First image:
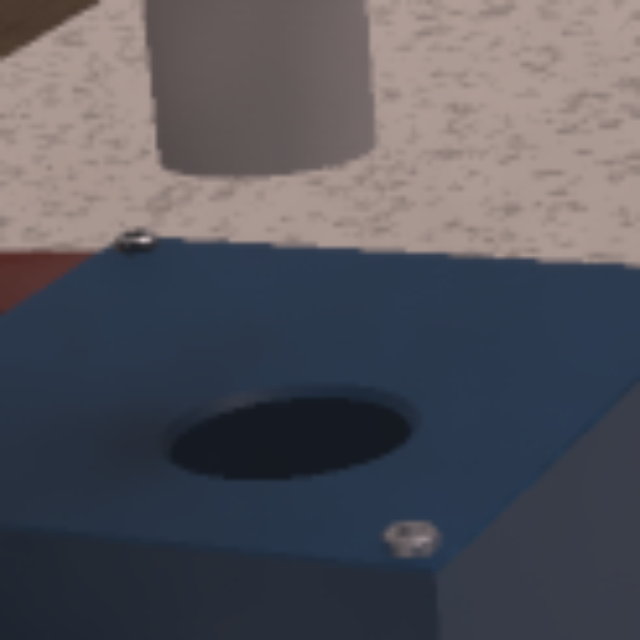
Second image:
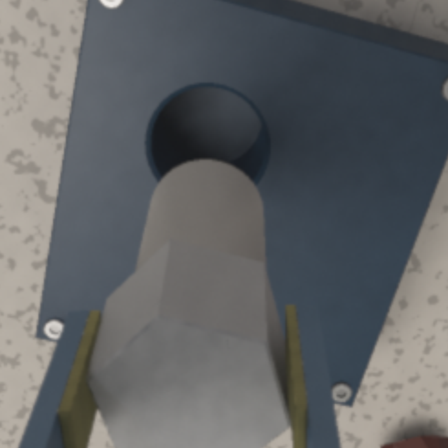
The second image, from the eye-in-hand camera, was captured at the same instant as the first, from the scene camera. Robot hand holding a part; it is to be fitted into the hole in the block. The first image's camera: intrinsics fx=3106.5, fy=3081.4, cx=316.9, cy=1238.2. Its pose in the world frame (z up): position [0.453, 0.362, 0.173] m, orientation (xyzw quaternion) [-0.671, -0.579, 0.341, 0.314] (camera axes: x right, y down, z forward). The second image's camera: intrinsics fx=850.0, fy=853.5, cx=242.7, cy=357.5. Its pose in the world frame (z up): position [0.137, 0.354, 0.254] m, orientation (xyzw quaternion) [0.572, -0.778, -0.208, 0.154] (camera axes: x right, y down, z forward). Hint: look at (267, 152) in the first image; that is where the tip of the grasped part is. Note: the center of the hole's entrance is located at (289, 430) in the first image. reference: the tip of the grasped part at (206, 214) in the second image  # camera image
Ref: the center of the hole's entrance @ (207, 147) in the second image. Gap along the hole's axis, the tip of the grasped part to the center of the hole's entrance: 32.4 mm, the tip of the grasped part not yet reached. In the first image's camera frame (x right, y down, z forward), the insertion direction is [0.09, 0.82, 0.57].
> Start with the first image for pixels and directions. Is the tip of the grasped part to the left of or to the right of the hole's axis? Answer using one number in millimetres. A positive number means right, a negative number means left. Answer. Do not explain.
0.8
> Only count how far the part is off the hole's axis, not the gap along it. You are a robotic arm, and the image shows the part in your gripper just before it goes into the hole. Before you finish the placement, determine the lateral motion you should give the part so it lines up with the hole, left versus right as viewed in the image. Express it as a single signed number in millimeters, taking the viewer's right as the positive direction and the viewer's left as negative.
-0.8 mm
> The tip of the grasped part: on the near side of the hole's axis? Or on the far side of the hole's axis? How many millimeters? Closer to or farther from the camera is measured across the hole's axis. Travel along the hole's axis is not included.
far side, 6.2 mm
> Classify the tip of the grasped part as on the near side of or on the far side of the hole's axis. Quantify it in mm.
far side, 6.2 mm
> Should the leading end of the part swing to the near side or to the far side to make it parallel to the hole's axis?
far side
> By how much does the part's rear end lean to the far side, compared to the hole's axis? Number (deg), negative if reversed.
3
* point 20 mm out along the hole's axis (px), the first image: (273, 271)
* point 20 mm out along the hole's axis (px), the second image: (205, 171)
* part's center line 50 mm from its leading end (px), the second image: (196, 328)
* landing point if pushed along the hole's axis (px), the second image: (211, 170)
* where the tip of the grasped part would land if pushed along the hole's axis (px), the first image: (294, 412)
